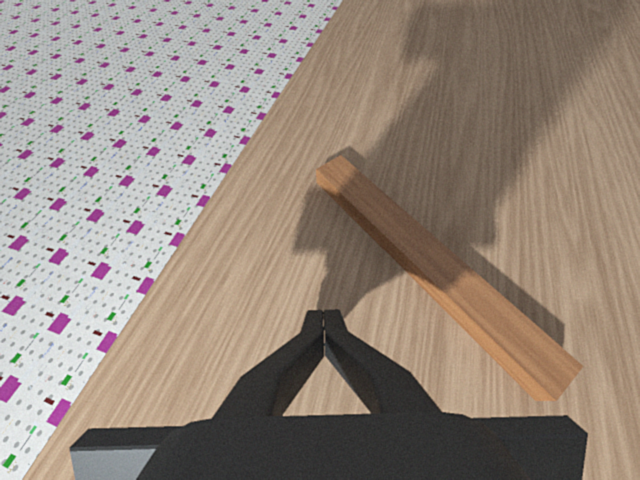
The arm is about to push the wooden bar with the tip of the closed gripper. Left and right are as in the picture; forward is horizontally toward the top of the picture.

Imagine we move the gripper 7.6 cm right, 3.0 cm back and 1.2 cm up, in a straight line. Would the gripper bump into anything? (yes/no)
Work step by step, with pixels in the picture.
Path of the gripper's tip: (323, 321) to (500, 385)
Height above the table: 1.0 cm to 2.1 cm
Nothing is in the way.
Answer: no
